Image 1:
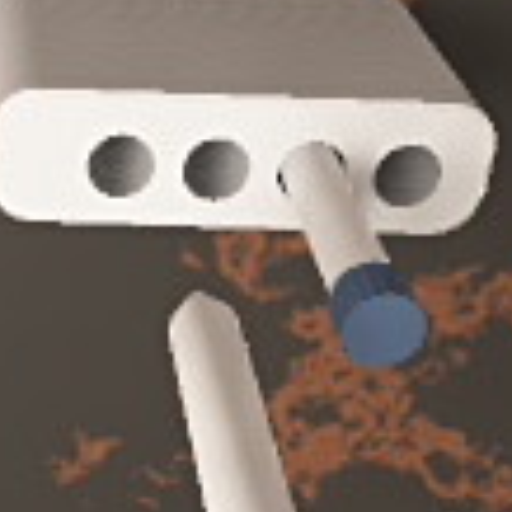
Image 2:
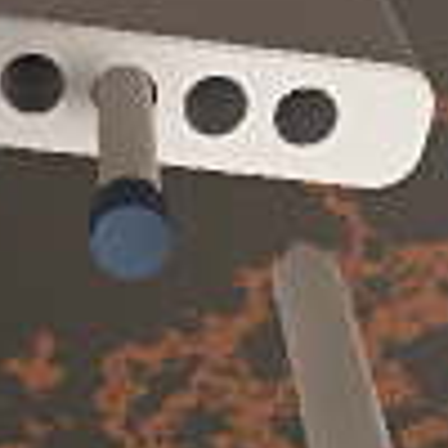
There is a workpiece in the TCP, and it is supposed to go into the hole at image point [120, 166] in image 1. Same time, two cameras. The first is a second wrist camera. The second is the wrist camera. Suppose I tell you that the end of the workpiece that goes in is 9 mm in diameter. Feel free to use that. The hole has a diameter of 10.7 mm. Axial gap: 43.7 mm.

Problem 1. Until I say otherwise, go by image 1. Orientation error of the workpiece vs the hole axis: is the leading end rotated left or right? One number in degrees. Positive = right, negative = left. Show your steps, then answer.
Leading end at [196, 298]
30 mm back along its center line: [228, 425]
If it were straight, that would be at [228, 425]
The difference has a component of 0.0 px right
At about 8.8 px/mm, that's 0.0 / 8.8 = 0.0 mm
Its tail end leans asin(0.0 / 30) = 0° that way
Answer: 0
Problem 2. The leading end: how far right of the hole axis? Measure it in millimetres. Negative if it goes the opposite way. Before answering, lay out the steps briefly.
Leading end at [196, 298], hole at [120, 166]
Gap along the axis ≈ 43.7 mm
Pushed straight in, it lands at [161, 163]
Its miss has a component of 40.8 px right
Scale that way ≈ 6.46 px/mm
Offset = 40.8 / 6.46 = 6.3 mm
Answer: 6.3
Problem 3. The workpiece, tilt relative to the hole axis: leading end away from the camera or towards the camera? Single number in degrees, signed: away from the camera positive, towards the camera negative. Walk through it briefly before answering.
If it were straight, the workpiece would be seen about 30° from end-on
It's seen about 30° from end-on
Its tail end leans 30 - 30 = 0°
Answer: 0
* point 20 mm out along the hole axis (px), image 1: [132, 223]
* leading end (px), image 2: [299, 247]
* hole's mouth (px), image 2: [305, 117]
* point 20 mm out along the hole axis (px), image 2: [322, 171]
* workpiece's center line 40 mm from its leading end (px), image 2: [342, 417]
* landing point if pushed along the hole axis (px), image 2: [266, 117]
